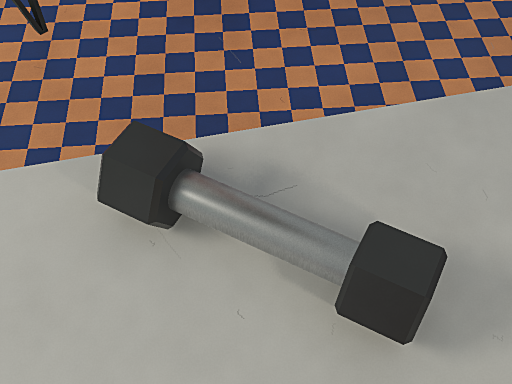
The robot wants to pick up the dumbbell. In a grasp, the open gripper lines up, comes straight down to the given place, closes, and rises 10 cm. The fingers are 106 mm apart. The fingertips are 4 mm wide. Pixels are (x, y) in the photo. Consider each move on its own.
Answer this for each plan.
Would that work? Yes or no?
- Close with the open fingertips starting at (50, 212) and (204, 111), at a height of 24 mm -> No
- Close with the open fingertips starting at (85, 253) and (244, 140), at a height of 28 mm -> No
